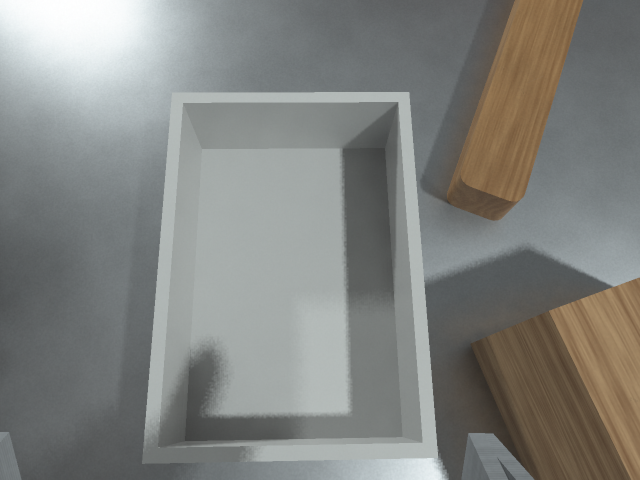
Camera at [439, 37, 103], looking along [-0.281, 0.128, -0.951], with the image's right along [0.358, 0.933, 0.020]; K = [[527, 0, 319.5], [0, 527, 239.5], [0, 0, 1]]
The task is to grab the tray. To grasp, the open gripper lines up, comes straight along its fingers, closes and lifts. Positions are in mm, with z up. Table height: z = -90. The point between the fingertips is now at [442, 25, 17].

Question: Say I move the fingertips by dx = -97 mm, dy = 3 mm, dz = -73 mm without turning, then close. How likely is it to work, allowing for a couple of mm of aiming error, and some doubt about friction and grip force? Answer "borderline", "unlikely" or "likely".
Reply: likely

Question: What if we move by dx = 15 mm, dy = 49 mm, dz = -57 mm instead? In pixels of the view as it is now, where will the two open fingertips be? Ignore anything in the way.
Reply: [337, 425] and [597, 426]

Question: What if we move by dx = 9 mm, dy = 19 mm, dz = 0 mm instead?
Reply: [159, 469] and [606, 469]
